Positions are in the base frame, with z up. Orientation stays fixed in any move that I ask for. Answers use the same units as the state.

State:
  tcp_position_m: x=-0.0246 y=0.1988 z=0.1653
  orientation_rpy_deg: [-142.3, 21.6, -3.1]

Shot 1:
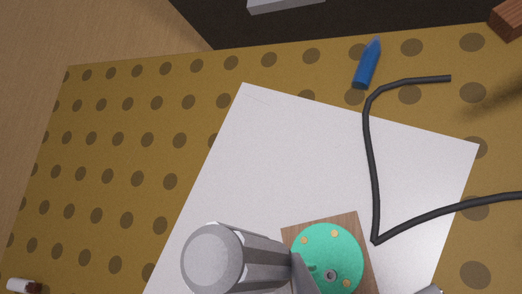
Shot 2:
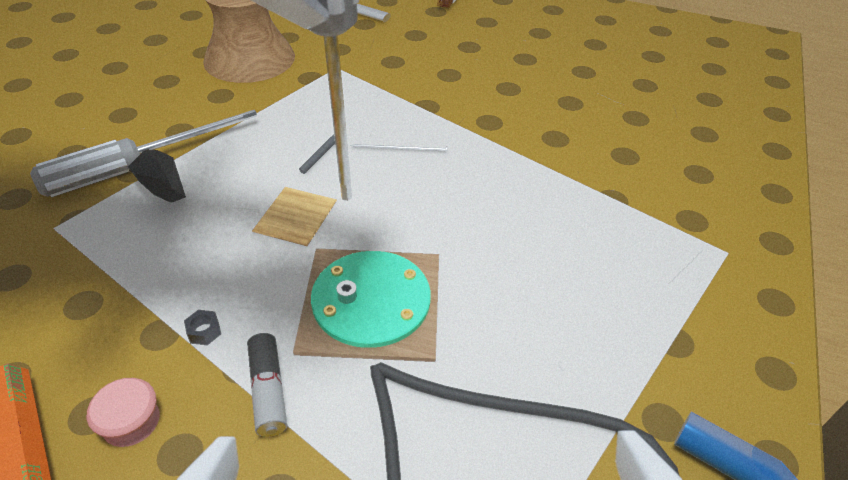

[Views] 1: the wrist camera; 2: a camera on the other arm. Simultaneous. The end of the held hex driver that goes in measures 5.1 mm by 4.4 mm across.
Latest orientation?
[-142.3, 21.6, -3.1]
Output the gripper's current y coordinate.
0.1988 m
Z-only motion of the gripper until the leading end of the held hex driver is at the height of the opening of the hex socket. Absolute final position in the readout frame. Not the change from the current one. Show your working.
Now at x=-0.0246 y=0.1988 z=0.1653
Move by x=0.0000 y=0.0000 z=-0.0694
x: -0.0246 + 0.0000 = -0.0246
y: 0.1988 + 0.0000 = 0.1988
z: 0.1653 - 0.0694 = 0.0959
Answer: x=-0.0246 y=0.1988 z=0.0959
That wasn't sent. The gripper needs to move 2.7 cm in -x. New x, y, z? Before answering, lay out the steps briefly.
Now at x=-0.0246 y=0.1988 z=0.1653
Move by x=-0.0270 y=0.0000 z=0.0000
x: -0.0246 - 0.0270 = -0.0516
y: 0.1988 + 0.0000 = 0.1988
z: 0.1653 + 0.0000 = 0.1653
Answer: x=-0.0516 y=0.1988 z=0.1653
